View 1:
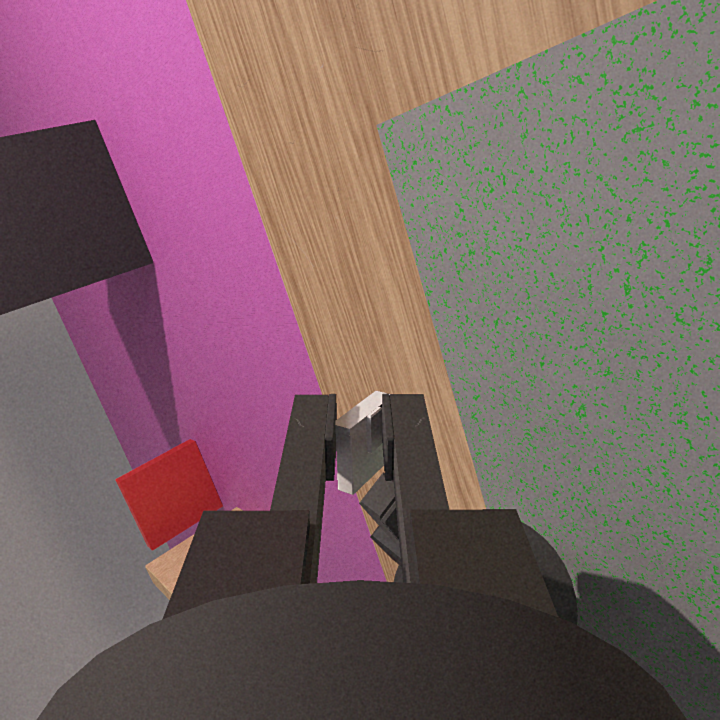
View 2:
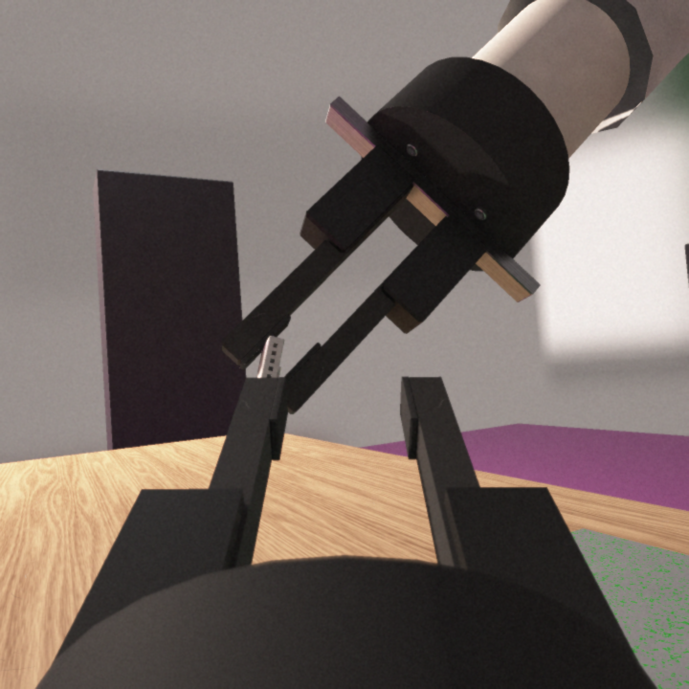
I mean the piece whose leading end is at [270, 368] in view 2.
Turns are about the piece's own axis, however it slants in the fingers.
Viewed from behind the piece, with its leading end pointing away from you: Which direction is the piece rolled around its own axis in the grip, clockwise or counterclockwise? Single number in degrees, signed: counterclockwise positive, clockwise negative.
-32
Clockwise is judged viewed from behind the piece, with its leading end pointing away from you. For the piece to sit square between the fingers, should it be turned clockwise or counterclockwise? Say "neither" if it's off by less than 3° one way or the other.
counterclockwise
